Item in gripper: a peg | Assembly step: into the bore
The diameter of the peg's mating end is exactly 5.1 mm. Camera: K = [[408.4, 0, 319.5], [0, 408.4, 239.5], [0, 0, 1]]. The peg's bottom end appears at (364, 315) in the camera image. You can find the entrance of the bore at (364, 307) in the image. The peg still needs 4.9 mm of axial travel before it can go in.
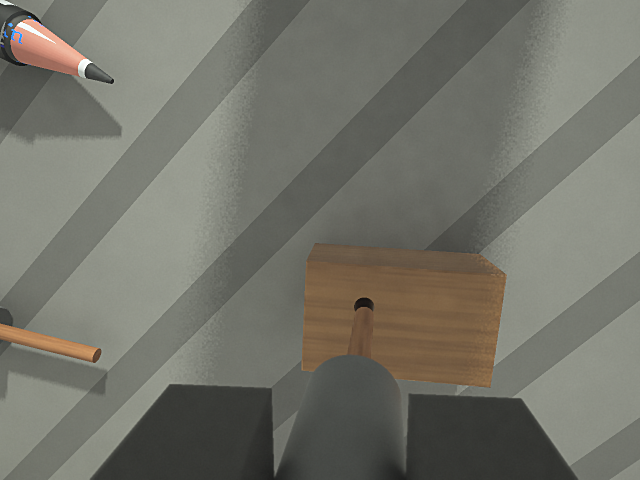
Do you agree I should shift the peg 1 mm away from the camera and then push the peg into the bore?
Not yet. That move goes the wrong way. Tilt the peg's back end 4 degrees right, pivoting on its tip. Move the peg 1 mm towards the camera. Then push it straight in.
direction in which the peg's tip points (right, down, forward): [0.16, -0.19, 0.97]
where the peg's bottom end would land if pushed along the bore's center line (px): (364, 309)
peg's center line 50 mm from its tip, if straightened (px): (370, 445)
